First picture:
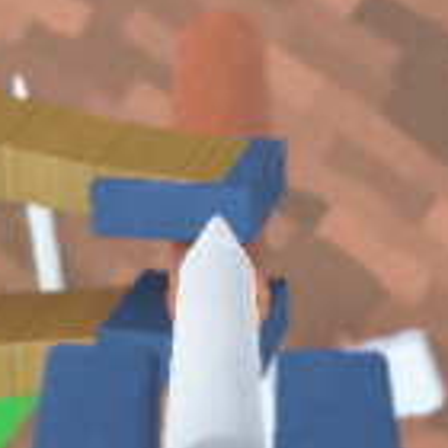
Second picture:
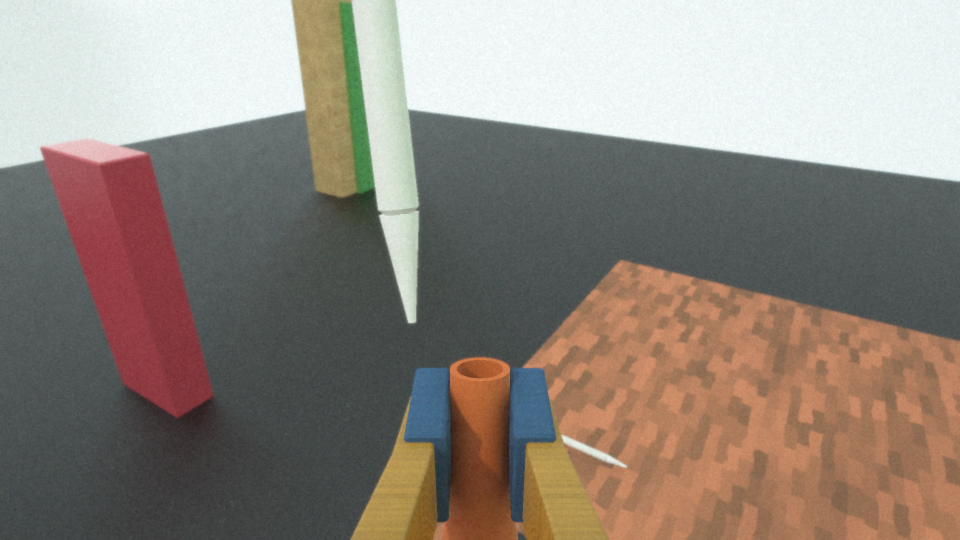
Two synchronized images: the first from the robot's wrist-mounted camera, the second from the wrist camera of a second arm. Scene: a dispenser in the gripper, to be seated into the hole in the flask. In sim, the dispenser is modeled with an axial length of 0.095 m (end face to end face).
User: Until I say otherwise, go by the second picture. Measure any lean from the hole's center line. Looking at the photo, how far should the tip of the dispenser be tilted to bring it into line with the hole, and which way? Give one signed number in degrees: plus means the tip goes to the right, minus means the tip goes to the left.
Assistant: -4.9°
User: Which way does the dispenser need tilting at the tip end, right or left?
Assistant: Left
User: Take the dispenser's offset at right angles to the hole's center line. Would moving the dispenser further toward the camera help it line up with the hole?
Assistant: Yes
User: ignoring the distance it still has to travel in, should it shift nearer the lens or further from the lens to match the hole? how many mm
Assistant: nearer the lens, 1.1 mm
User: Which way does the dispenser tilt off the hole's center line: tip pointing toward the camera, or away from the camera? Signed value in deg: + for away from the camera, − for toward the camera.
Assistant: -0.7
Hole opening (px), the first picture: [218, 300]
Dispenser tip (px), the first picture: [217, 222]
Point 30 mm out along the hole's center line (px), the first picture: [216, 418]
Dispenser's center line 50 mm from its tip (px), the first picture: [215, 383]
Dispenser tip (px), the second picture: [412, 322]
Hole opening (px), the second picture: [480, 368]
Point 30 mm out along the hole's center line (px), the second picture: [480, 210]
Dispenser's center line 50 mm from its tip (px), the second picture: [378, 37]
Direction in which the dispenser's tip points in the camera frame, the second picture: [0.09, 0.97, 0.21]
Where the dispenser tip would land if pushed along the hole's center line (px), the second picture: [413, 368]
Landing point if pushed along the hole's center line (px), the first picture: [218, 194]
